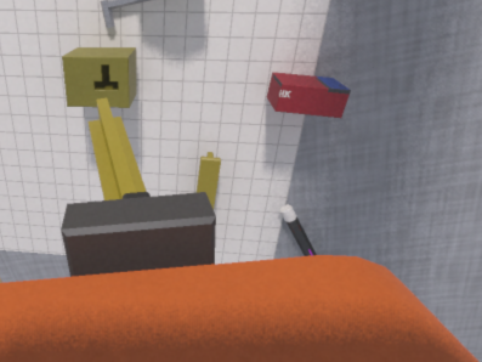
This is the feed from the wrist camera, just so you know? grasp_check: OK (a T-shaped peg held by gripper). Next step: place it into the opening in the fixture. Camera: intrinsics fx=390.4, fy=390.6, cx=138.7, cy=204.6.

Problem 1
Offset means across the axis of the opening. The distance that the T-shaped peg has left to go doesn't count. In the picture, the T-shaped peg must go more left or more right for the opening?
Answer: More left
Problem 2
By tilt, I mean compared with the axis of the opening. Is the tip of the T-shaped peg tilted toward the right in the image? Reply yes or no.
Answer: no
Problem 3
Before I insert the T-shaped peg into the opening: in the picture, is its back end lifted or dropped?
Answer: Dropped
